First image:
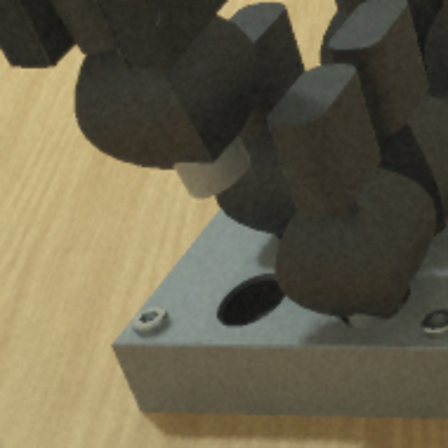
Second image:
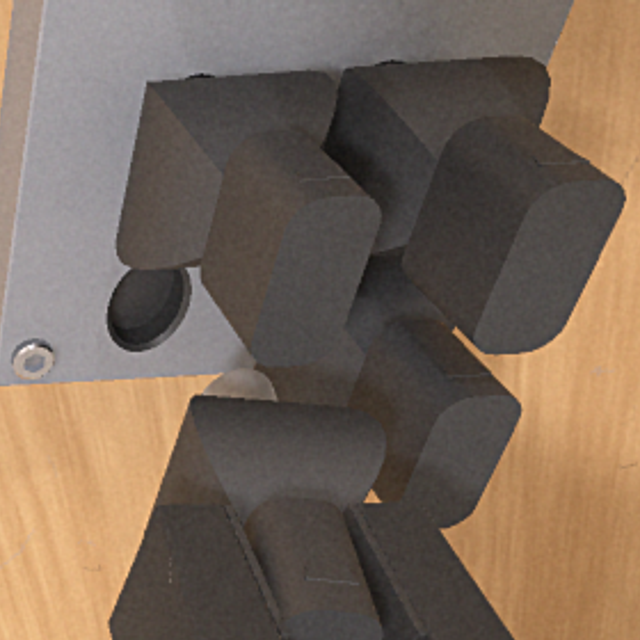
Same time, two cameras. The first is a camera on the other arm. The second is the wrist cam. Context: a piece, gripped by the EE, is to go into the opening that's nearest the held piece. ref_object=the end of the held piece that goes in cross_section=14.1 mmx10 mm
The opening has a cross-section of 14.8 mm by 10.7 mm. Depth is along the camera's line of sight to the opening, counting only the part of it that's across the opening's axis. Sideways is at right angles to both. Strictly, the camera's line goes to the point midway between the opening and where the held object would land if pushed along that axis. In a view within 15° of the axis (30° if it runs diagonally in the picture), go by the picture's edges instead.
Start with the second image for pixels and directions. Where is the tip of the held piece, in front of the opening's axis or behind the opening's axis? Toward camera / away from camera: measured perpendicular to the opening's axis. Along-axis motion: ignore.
behind
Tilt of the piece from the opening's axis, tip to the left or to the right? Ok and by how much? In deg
9° right
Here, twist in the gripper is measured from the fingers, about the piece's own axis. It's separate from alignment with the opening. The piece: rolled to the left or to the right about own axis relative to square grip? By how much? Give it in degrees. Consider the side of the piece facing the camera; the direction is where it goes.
0°
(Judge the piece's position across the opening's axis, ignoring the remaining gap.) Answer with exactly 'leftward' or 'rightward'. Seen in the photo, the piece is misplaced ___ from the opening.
rightward
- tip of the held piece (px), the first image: (221, 177)
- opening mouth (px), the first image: (252, 299)
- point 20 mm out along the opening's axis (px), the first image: (220, 211)
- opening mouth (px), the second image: (148, 305)
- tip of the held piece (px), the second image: (231, 410)
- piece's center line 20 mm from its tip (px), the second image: (256, 503)
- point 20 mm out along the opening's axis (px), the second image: (190, 375)
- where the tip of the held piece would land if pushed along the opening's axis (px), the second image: (168, 309)
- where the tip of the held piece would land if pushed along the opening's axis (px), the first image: (266, 302)
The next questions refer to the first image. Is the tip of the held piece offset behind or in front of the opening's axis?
in front
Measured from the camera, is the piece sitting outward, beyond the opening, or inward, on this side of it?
Inward
